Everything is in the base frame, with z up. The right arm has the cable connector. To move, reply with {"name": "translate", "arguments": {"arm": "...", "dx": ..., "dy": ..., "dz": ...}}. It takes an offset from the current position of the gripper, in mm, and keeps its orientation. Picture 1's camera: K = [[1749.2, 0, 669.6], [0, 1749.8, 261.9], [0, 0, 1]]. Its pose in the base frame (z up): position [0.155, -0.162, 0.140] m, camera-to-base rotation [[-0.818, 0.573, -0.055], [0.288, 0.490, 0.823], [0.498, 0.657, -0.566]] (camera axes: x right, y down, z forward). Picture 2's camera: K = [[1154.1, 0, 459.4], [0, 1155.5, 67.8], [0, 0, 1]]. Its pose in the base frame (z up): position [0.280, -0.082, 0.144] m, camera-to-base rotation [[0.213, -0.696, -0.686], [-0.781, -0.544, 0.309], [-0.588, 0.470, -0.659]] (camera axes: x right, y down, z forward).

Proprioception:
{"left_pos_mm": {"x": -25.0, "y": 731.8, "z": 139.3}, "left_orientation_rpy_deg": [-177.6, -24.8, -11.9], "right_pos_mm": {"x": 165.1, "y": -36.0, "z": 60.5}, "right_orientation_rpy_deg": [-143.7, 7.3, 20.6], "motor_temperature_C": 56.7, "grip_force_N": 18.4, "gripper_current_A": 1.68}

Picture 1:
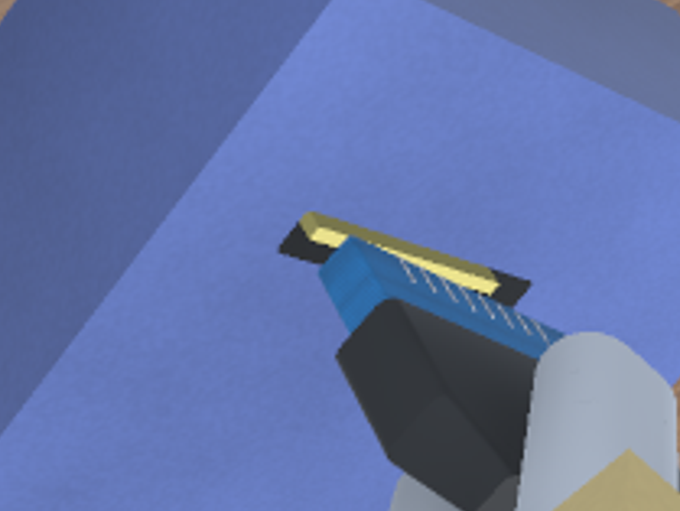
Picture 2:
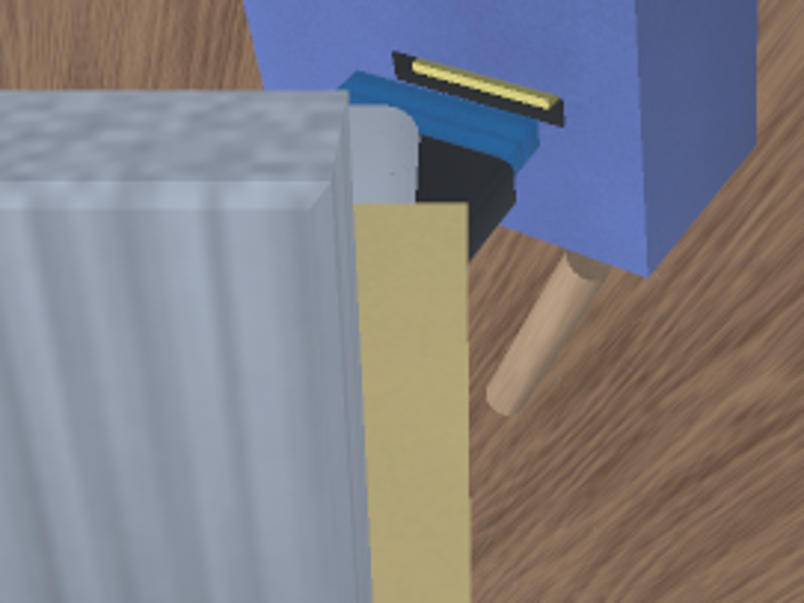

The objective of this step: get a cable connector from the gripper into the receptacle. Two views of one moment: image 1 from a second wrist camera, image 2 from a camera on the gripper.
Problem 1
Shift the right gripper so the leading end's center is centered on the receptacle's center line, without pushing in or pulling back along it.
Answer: {"name": "translate", "arguments": {"arm": "right", "dx": 0.9, "dy": -1.0, "dz": 0.0}}
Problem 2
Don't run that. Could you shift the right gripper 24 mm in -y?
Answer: {"name": "translate", "arguments": {"arm": "right", "dx": 0.0, "dy": -24.0, "dz": 0.0}}
